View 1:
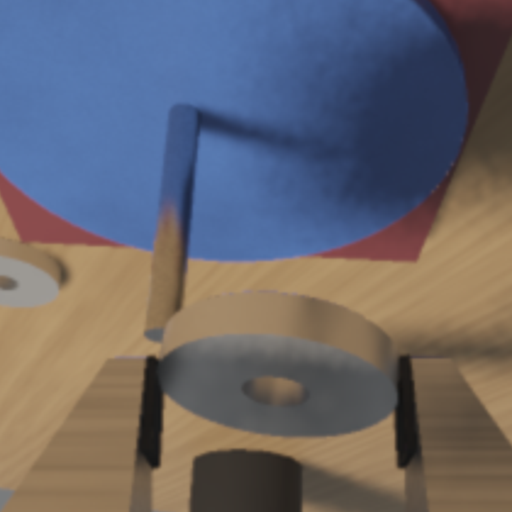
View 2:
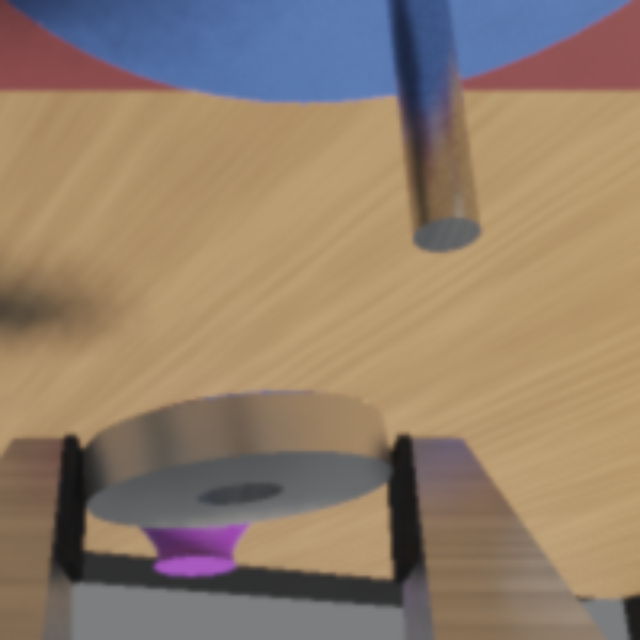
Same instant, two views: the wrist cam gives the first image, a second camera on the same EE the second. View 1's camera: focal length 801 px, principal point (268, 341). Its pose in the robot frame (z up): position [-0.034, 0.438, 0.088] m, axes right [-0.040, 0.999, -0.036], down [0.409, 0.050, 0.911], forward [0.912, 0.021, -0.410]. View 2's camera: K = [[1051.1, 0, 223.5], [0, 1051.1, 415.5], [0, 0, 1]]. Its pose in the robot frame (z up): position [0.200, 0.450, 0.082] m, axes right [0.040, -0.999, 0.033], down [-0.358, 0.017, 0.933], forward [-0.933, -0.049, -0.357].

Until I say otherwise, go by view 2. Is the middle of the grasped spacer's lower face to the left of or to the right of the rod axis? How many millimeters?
25 mm left
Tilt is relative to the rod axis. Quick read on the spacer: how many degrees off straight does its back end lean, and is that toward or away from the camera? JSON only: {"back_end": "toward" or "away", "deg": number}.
{"back_end": "away", "deg": 4}
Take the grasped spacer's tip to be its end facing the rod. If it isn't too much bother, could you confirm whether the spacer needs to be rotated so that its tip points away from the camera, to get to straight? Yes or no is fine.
Yes
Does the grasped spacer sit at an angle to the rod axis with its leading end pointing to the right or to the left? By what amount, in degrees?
4° left
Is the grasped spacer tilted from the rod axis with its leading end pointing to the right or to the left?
left
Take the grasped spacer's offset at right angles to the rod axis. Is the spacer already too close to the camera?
No
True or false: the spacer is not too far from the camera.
False
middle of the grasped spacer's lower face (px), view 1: (280, 352)
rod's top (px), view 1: (162, 336)
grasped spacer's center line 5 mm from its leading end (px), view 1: (277, 381)
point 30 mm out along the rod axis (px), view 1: (147, 491)
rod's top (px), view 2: (446, 235)
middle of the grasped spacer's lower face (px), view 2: (233, 440)
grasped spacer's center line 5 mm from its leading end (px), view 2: (238, 480)
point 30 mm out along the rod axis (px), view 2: (481, 513)
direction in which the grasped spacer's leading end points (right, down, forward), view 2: [-0.11, -0.95, 0.29]
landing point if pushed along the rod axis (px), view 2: (230, 341)
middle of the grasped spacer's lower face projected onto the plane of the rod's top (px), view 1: (283, 278)
